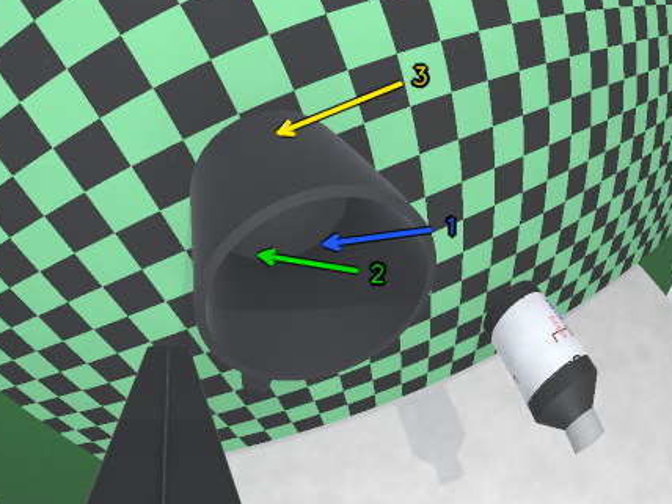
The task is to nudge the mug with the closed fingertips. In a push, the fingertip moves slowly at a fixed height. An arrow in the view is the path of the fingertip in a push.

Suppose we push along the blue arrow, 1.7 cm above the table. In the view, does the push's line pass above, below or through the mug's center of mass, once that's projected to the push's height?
Below it

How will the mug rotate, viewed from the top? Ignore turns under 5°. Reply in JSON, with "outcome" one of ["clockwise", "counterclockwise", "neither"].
{"outcome": "clockwise"}
